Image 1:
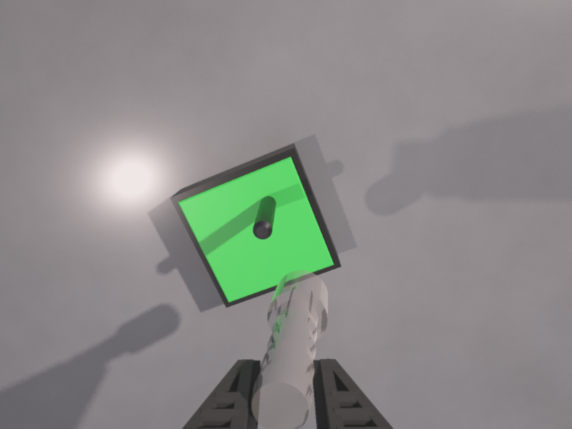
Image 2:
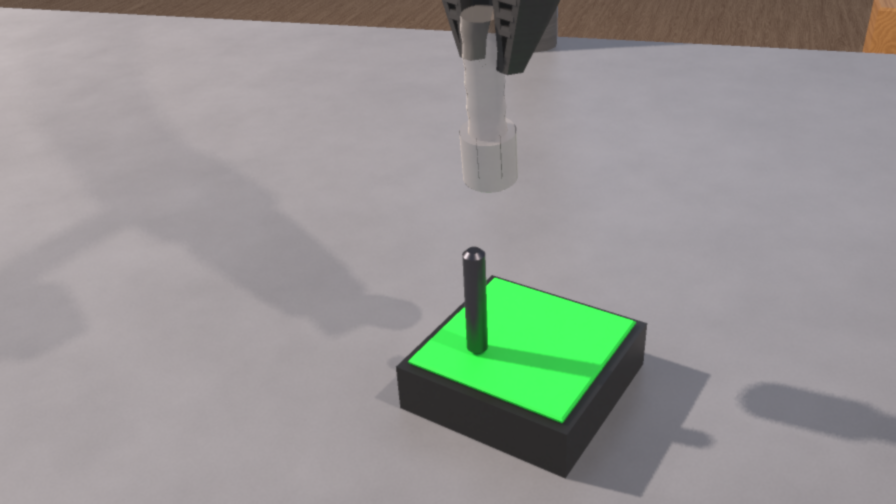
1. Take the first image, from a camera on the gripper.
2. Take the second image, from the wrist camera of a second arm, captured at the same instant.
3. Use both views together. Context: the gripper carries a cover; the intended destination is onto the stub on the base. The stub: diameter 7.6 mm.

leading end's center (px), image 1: [301, 294]
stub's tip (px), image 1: [262, 231]
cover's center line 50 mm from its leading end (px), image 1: [284, 382]
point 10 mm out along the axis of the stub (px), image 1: [260, 241]
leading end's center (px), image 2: [490, 176]
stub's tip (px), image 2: [473, 250]
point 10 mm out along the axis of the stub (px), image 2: [472, 223]
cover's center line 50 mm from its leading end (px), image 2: [482, 39]
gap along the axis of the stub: 14.7 mm
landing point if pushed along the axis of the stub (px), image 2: [491, 214]
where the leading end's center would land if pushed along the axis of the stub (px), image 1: [300, 276]
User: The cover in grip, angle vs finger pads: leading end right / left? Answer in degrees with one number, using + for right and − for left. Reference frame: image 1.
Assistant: +7
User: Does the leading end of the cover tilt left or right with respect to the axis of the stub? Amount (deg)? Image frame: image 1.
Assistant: right, 6°
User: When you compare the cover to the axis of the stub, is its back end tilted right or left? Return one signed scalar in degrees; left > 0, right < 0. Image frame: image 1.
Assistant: +6
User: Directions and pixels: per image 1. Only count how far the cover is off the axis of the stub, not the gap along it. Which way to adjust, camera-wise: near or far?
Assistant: Near.
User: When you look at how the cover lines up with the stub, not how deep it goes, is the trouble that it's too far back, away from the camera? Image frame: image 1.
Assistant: Yes
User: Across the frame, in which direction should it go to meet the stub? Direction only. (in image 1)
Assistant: left
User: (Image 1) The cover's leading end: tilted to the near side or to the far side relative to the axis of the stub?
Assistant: far side
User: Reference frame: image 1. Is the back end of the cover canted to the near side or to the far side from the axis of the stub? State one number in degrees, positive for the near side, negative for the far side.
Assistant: +6
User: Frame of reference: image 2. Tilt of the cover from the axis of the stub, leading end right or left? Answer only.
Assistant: right
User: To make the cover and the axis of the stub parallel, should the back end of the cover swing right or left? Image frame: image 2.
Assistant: right
